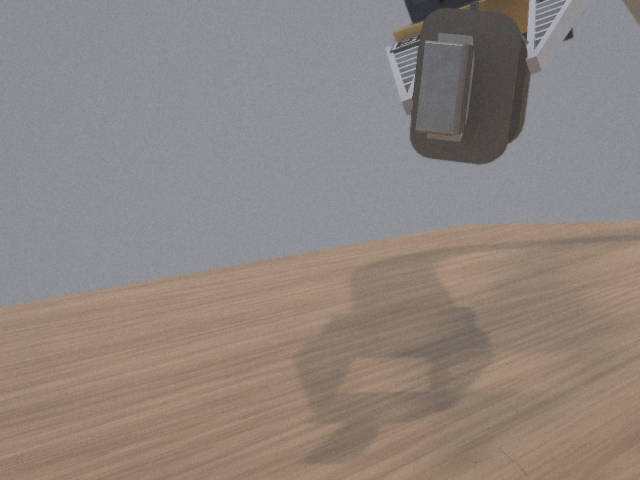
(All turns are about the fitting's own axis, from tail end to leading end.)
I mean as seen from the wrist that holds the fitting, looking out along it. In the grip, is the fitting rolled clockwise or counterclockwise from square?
counterclockwise
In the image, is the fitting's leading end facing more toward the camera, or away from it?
toward
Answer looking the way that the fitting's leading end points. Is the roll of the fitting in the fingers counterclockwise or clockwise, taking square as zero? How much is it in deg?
counterclockwise, 24.1°
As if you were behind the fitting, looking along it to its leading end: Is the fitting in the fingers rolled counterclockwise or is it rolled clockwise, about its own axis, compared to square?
counterclockwise
